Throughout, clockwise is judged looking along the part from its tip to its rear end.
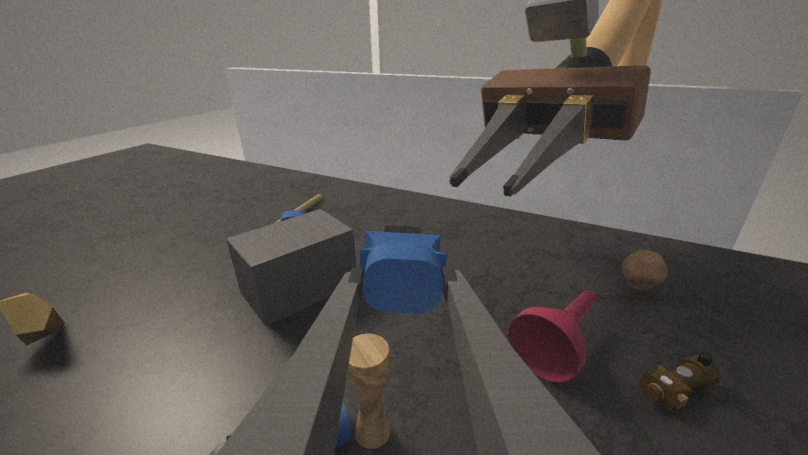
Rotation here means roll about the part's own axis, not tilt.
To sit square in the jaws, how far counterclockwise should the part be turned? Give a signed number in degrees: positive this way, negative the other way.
-4
